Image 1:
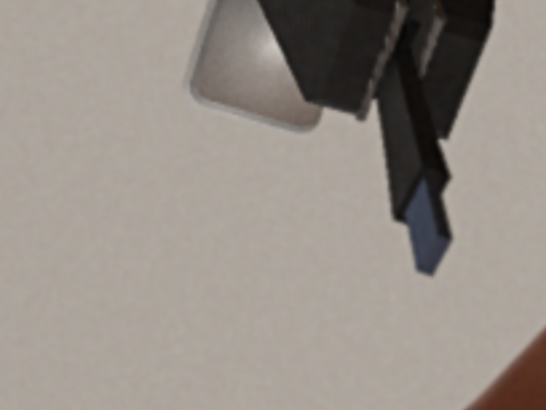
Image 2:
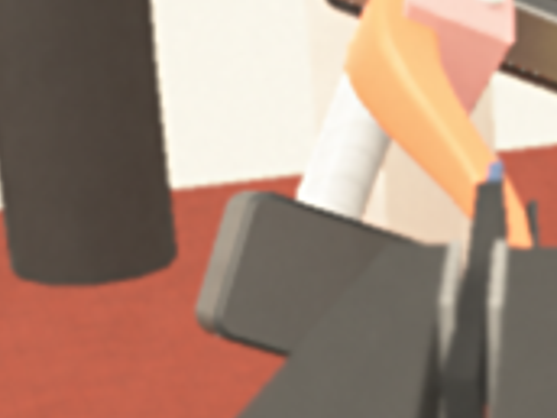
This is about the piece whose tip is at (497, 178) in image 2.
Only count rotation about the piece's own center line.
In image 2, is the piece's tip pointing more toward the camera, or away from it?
away
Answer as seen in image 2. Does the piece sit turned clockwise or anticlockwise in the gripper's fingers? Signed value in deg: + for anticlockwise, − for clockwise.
6
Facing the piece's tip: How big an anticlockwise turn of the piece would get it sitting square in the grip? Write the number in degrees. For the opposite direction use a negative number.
6
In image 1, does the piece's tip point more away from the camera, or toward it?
toward
